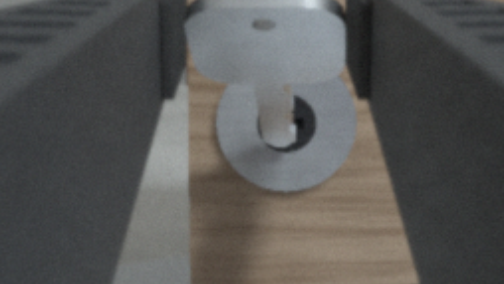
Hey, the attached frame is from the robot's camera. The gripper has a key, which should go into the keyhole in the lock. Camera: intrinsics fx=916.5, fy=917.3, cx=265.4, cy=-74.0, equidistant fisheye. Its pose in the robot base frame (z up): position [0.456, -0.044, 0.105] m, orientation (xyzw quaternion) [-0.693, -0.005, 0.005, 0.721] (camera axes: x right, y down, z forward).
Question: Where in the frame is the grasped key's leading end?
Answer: [280, 142]

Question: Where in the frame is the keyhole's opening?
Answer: [286, 123]

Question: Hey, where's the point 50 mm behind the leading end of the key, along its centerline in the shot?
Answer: [265, 25]

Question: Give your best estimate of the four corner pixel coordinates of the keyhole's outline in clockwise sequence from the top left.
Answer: [269, 118], [303, 118], [303, 128], [269, 128]

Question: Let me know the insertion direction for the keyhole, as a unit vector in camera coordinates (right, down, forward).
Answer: [0.01, 0.04, 1.00]

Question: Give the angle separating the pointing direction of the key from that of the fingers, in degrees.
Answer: 43°

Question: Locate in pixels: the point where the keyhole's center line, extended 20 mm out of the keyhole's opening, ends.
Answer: [287, 140]

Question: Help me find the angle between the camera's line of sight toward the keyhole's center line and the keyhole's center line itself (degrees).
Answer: 10°

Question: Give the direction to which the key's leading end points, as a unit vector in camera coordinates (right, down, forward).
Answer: [0.07, 0.60, 0.80]

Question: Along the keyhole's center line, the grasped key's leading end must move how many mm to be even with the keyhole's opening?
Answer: Can't tell exactly when looking along the axis: roughly 0 to 19 mm. A look from the side would settle it.

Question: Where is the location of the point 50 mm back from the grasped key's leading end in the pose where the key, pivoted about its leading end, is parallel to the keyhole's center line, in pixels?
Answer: [281, 200]

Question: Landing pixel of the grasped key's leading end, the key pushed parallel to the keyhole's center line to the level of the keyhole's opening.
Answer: [280, 139]

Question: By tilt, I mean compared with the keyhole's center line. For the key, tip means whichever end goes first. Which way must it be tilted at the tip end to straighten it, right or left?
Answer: left

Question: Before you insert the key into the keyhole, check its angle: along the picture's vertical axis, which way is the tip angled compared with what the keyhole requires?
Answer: Down

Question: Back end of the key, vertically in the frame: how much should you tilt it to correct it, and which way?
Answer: 35°, down

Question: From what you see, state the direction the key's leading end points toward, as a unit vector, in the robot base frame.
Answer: [0.06, 0.82, -0.57]

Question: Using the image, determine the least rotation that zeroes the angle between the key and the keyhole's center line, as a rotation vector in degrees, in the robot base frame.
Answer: [35, 0, 3]

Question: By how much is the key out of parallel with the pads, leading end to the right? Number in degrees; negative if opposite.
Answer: 4

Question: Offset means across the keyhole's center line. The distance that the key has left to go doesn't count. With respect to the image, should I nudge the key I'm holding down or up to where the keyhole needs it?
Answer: up

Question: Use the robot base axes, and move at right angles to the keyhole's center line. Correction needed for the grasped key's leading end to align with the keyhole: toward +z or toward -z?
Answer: +z
